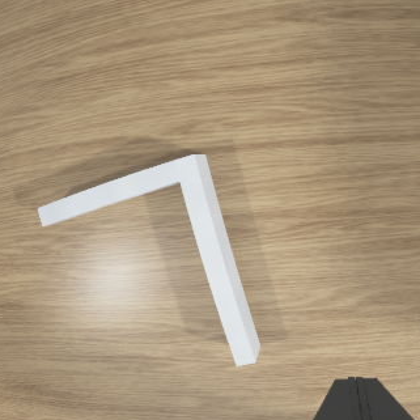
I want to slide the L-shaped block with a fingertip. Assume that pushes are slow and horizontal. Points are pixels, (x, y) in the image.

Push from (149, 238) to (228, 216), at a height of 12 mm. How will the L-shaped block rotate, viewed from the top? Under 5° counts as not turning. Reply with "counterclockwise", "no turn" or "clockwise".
no turn

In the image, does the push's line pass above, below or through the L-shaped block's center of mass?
Through it

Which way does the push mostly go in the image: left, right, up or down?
right
